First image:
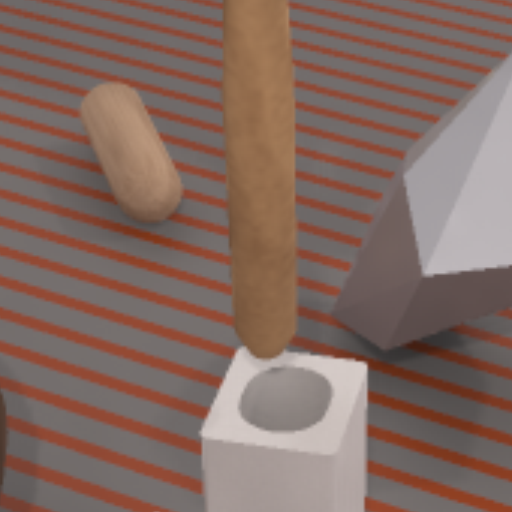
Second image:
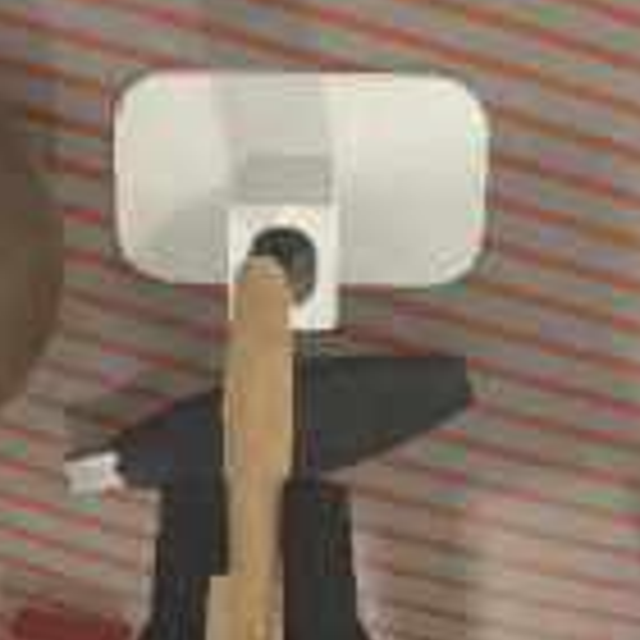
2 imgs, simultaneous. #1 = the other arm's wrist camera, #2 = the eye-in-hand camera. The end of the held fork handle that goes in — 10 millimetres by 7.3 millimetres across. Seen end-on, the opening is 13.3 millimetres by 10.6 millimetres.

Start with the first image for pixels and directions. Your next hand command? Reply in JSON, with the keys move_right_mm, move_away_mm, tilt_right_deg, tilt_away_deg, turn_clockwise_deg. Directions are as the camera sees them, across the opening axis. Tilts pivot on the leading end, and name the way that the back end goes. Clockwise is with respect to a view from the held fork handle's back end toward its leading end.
{"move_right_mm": 2.2, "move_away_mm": -1.8, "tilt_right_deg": 0, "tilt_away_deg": 10, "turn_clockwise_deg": 14}
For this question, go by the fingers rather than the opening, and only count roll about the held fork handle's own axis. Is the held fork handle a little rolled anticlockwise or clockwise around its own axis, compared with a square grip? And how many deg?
anticlockwise, 14°
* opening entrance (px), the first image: (286, 398)
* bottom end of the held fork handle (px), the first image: (266, 341)
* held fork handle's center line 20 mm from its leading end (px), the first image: (262, 209)
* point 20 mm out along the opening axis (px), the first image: (283, 253)
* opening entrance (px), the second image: (282, 268)
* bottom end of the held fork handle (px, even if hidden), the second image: (262, 274)
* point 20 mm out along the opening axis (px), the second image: (276, 311)
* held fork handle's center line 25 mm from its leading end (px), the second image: (259, 366)
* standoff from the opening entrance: 7.0 mm
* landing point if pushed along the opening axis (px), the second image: (265, 260)
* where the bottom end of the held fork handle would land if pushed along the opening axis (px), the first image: (267, 390)
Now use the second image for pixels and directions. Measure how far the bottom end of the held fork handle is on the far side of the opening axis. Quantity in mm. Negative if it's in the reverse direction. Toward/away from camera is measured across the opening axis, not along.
-0.8
